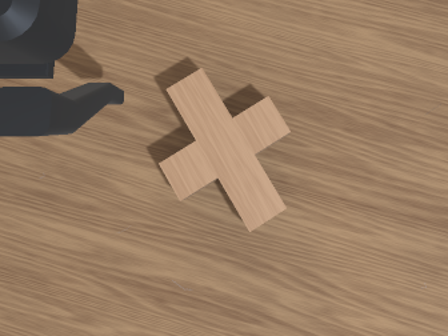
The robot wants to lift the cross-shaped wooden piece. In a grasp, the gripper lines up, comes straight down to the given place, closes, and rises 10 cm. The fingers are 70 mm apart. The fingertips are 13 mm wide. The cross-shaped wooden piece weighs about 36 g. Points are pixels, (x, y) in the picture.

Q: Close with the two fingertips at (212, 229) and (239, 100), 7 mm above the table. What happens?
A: It's held firmly, and lifts cleanly.
